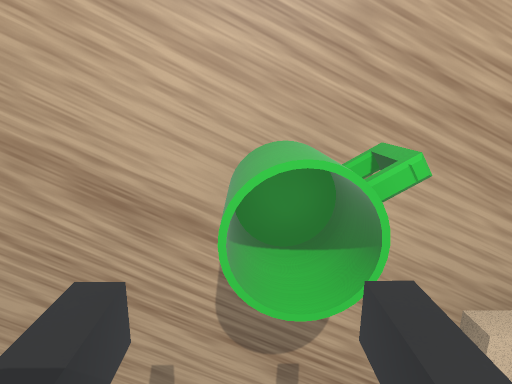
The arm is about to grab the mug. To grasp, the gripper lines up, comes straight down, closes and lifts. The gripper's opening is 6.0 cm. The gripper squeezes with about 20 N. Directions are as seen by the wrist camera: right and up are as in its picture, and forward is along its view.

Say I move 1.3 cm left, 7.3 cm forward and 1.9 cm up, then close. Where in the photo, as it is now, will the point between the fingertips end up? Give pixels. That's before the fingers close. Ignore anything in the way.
[223, 216]

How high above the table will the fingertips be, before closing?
5.5 cm

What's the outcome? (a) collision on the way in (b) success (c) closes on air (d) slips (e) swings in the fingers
b

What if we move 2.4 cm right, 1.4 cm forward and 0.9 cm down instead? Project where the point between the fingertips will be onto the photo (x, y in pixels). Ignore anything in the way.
[329, 324]

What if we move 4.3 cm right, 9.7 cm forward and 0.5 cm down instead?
[329, 257]
